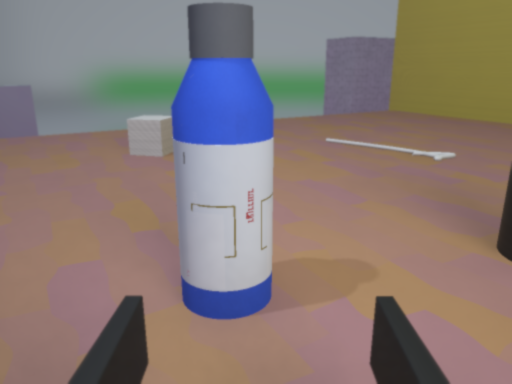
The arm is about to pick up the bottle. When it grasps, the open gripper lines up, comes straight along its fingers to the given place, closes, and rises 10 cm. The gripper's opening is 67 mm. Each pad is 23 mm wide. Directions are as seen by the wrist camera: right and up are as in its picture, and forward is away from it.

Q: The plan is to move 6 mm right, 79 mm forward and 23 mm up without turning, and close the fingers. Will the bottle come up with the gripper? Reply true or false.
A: false

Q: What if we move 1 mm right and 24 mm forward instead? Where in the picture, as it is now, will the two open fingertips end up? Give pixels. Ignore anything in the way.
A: (165, 308) and (355, 308)
